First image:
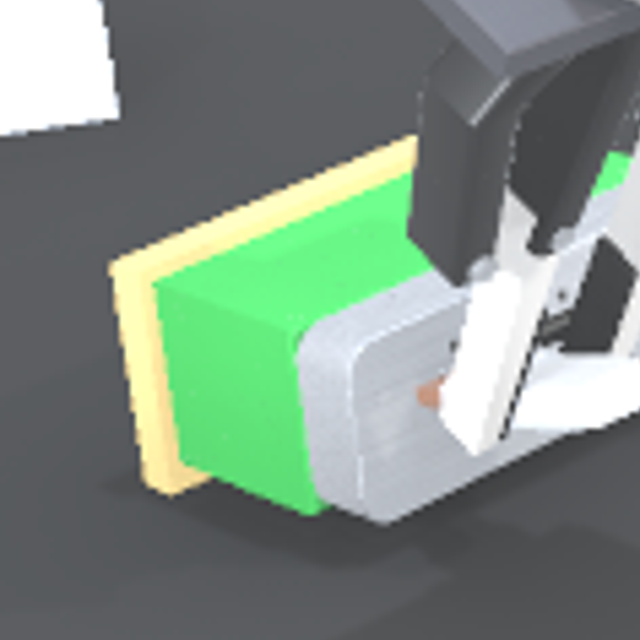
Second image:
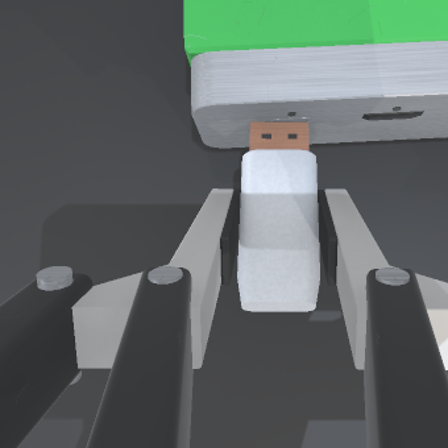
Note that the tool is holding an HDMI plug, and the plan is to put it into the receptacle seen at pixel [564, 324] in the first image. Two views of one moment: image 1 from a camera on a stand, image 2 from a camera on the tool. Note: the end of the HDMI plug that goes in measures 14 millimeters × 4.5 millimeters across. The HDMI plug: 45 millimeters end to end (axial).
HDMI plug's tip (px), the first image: (450, 386)
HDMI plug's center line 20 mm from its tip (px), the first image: (522, 390)
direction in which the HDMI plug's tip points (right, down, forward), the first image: [-0.64, -0.06, 0.77]
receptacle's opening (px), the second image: (392, 116)
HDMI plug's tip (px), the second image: (279, 126)
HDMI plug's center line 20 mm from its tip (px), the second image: (279, 199)
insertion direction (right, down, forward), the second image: [-0.05, -0.97, 0.25]
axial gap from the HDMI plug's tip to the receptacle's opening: 0.10 cm
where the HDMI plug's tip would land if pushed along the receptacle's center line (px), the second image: (279, 122)
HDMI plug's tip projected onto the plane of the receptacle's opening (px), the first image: (445, 385)
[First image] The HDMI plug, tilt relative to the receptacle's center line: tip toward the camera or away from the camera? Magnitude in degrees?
away, 11.1°
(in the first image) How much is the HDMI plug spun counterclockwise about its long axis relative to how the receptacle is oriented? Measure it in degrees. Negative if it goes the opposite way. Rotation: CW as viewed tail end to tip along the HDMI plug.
0.0
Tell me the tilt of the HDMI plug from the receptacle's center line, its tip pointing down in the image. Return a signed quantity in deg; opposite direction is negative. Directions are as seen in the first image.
10.1
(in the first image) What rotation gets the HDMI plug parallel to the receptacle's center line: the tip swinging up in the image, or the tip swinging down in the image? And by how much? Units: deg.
up, 10.1°
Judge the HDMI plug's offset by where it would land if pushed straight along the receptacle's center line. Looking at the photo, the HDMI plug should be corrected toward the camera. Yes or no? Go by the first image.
No
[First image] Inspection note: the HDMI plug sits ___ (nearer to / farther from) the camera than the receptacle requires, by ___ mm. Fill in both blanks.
Nearer to, 22.4 mm
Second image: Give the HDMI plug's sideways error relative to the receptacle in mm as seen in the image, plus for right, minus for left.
-27.5 mm
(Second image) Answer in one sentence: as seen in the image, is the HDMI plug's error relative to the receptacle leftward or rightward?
Its error is leftward.
